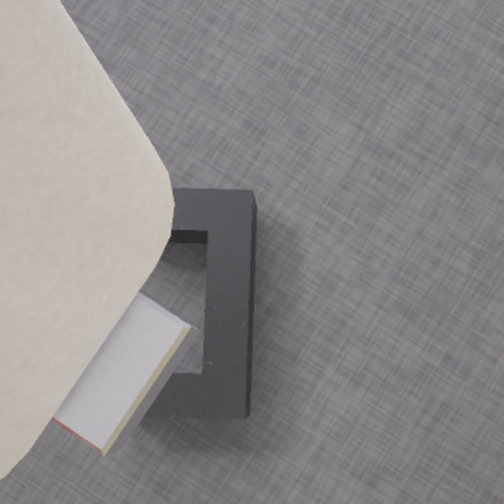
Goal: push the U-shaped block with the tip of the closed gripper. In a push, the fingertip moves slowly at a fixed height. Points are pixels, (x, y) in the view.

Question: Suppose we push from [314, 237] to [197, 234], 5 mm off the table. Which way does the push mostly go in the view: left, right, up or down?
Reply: left

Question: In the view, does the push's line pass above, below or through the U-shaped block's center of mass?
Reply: Above it

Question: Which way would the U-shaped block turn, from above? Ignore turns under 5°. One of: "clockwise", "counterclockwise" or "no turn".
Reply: counterclockwise
